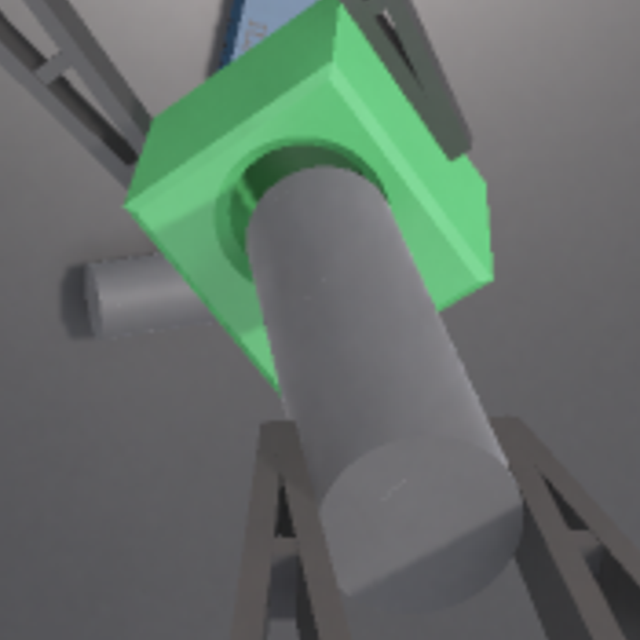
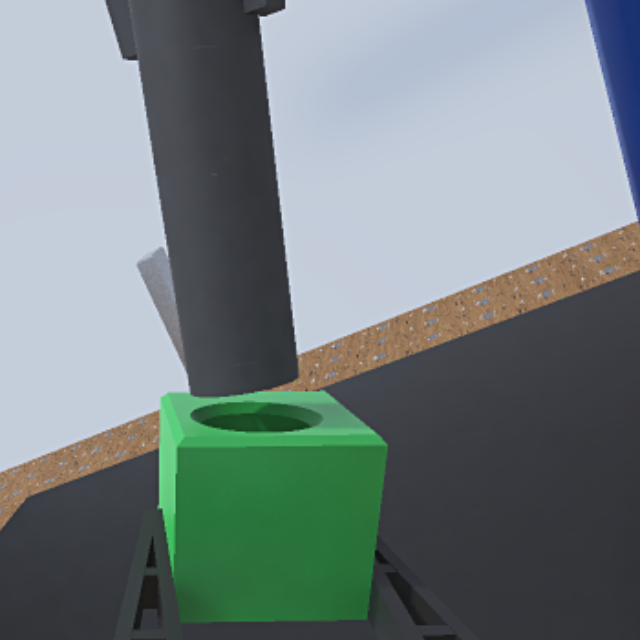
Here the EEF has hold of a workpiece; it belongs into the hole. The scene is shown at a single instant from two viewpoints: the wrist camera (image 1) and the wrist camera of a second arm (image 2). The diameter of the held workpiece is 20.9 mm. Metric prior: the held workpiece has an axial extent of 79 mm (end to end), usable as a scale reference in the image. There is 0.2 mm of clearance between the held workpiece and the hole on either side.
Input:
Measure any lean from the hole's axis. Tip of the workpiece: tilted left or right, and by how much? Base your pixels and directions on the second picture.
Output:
Right by 10.6°
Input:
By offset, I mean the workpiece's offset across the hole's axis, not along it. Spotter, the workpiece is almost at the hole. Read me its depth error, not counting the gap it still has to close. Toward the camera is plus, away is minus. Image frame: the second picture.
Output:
-1.3 mm
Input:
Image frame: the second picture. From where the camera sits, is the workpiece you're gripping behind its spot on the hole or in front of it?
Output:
Behind
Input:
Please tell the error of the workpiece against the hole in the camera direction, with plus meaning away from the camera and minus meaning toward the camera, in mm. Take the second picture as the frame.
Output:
+1.3 mm
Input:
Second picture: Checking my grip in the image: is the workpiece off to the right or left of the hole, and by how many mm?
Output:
Left, 2.6 mm
